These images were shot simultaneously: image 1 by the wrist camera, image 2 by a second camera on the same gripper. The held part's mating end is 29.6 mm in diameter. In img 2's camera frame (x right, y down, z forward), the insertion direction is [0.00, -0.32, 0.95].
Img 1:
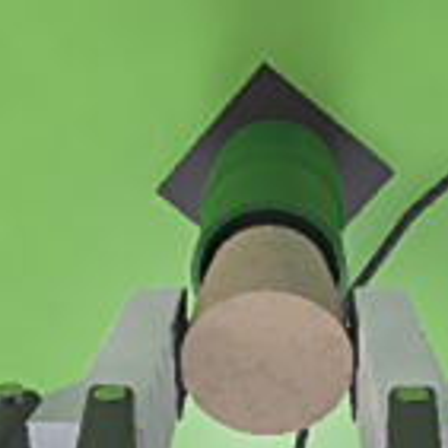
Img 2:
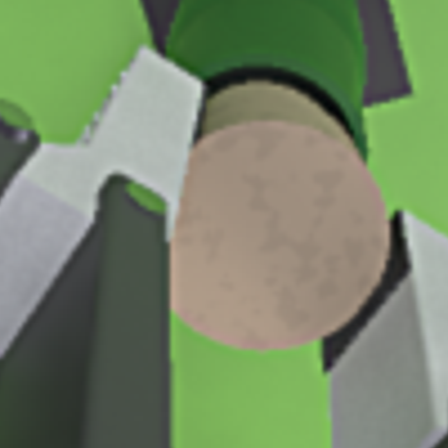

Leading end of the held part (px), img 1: [268, 279]
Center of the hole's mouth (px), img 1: [269, 276]
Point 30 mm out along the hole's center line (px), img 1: [265, 335]
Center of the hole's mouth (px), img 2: [258, 158]
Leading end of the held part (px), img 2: [258, 162]
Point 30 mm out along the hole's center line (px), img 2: [252, 245]
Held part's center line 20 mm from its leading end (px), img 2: [263, 204]
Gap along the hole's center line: 2 mm
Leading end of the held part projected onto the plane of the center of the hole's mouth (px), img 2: [259, 158]
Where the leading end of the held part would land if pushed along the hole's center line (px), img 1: [269, 276]

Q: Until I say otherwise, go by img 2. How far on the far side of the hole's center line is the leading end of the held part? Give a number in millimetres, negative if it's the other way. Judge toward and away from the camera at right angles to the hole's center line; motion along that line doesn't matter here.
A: 0

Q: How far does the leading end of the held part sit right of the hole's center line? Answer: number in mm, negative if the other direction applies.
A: 0

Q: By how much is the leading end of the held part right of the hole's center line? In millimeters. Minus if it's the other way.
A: 0

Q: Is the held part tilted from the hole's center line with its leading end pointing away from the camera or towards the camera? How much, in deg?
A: 6° away

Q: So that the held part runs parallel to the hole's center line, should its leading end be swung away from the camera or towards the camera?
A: Towards

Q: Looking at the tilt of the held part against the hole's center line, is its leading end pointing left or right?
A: Left

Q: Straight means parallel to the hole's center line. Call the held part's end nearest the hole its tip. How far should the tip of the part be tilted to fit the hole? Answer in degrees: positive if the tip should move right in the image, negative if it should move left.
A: +3°
